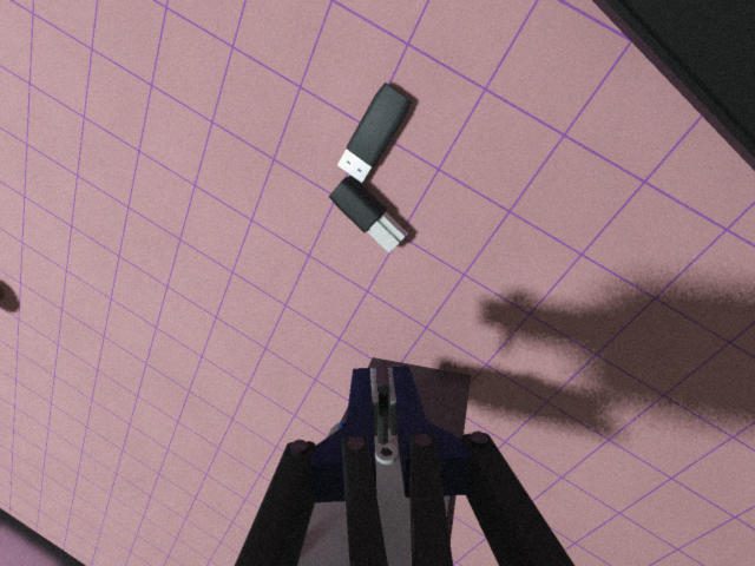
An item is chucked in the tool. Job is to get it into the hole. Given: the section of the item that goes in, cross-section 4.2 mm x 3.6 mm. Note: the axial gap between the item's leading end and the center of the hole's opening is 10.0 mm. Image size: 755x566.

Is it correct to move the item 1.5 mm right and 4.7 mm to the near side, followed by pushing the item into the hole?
No. That move goes the wrong way. Tilt the item's back end 2° right, pivoting on its tip. Twist it 19° clockwise, as seen from its back end. Shift the item 1.5 mm right and 4.7 mm to the far side. Then push it straight in.
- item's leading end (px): [383, 441]
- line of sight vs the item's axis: 46°
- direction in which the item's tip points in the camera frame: [0.02, 0.92, 0.39]
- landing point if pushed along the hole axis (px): [382, 461]
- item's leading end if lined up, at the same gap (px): [387, 431]
